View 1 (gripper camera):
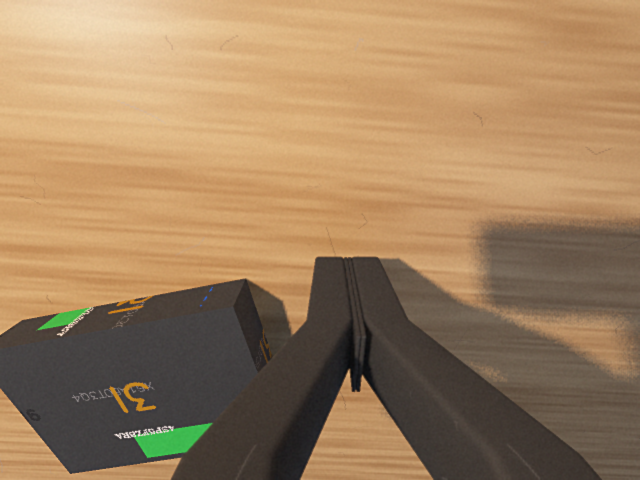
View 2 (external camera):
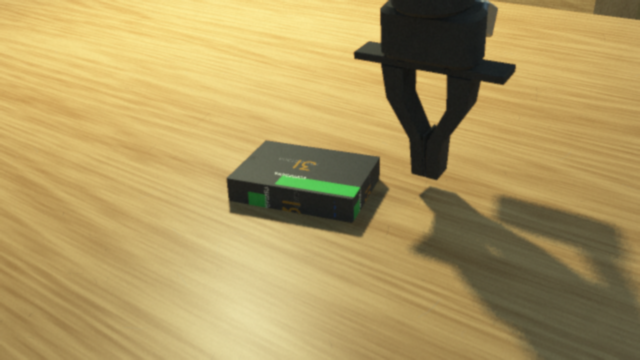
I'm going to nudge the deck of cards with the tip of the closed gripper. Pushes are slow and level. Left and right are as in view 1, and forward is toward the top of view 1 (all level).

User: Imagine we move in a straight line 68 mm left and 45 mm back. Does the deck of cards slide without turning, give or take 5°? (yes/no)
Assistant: yes
